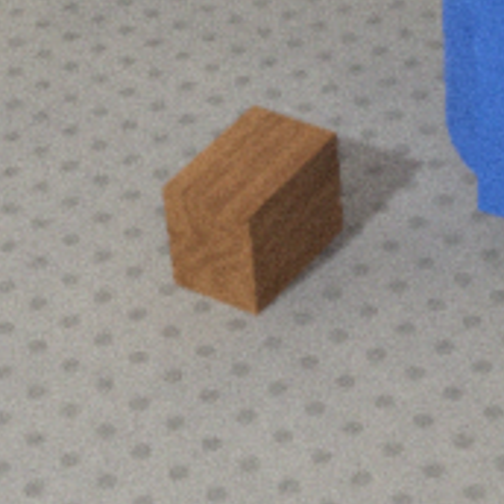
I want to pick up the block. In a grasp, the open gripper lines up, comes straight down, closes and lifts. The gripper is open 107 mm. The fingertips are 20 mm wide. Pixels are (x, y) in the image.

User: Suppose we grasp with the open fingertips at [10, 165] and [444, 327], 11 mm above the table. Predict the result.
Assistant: It's held firmly, and lifts cleanly.
